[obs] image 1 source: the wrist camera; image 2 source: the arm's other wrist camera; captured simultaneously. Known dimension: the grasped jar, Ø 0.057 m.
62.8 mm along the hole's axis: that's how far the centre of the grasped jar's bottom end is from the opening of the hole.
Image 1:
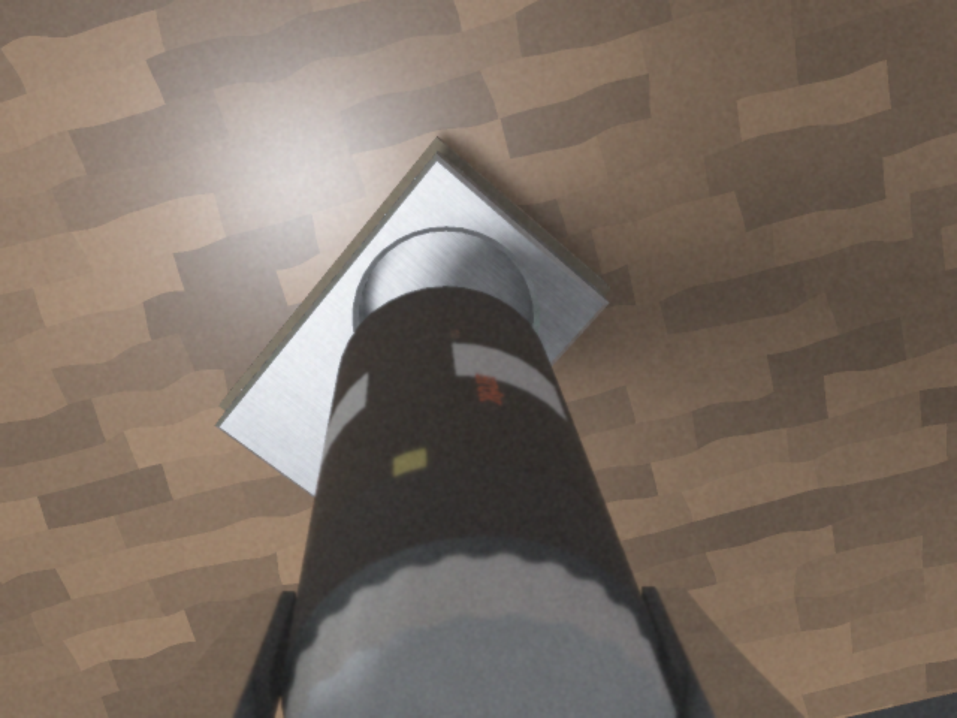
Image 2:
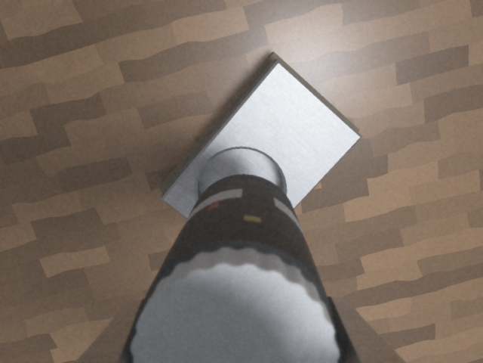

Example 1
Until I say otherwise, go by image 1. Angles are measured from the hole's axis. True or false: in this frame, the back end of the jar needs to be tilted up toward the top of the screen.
True

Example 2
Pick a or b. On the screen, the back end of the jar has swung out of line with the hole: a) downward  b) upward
a

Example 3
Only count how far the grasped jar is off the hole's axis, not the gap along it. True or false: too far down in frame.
True
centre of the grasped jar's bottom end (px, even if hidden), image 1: (444,385)
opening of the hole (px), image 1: (446,320)
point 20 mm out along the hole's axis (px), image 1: (445,336)
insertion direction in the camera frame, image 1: [-0.03, -0.29, 0.96]
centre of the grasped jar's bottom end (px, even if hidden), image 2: (243,225)
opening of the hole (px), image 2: (240,192)
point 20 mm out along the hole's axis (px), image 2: (241,201)
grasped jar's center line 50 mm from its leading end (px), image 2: (241,258)
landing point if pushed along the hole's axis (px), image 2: (240,189)
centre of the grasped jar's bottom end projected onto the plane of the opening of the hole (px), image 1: (446,326)
